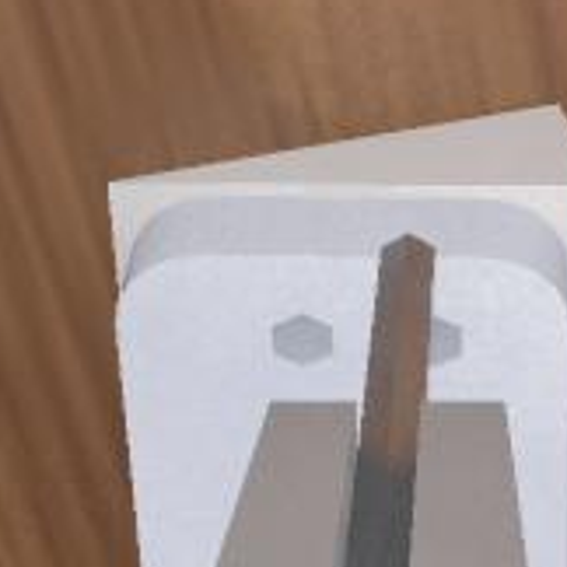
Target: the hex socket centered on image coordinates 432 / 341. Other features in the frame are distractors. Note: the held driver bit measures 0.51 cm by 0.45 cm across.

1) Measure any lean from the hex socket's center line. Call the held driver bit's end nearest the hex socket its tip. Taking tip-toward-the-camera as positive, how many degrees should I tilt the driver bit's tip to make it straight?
12 degrees

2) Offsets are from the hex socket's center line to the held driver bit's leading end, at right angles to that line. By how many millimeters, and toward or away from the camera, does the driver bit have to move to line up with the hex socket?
9.1 mm away from the camera.

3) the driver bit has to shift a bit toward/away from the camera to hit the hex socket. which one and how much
away, 9.1 mm

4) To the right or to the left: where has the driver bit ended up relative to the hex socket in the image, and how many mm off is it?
To the left, 2.4 mm
